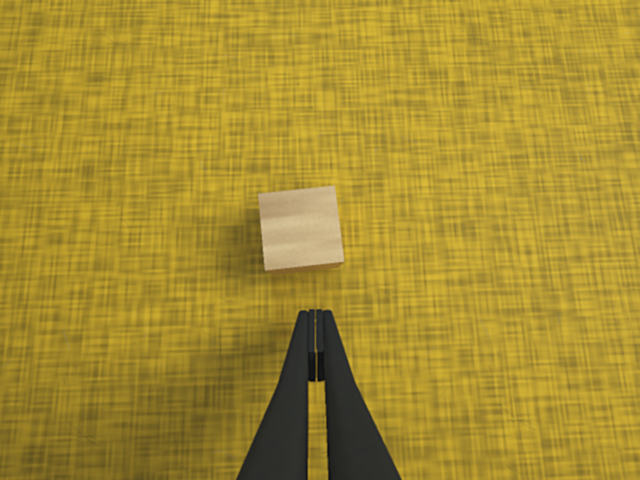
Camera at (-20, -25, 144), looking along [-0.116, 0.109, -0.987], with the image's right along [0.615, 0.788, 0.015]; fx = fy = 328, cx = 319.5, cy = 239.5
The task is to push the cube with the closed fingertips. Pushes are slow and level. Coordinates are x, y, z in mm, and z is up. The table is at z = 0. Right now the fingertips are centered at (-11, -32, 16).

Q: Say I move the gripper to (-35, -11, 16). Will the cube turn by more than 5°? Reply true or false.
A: true

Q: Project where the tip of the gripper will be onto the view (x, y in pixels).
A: (319, 239)

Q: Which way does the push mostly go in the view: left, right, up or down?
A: up
